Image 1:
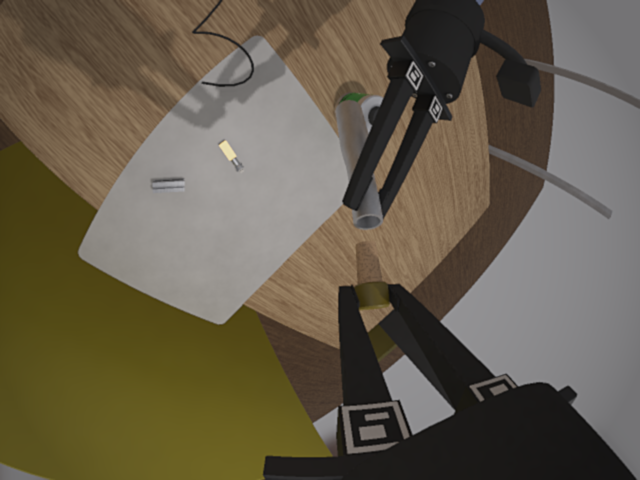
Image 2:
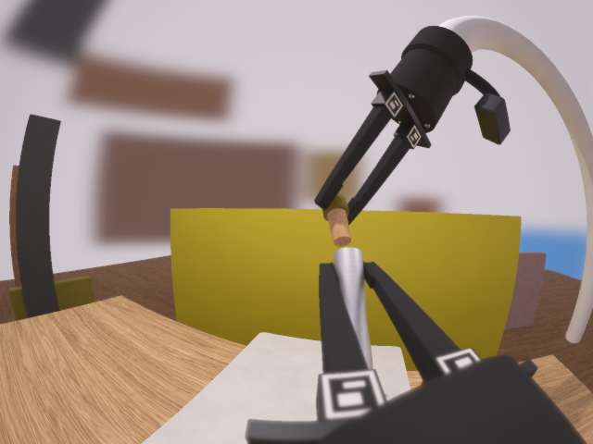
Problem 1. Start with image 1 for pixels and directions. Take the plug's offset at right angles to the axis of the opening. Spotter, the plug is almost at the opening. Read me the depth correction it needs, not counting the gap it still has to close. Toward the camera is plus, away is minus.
+4.5 mm
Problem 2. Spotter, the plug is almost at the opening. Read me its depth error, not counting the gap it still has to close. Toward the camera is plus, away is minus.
-4.5 mm
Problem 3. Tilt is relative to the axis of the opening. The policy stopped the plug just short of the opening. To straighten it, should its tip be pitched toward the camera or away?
Its tip should be pitched away from the camera.
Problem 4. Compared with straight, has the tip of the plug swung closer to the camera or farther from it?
closer
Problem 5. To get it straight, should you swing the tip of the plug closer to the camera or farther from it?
farther
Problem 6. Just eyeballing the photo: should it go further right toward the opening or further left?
It should go further right.
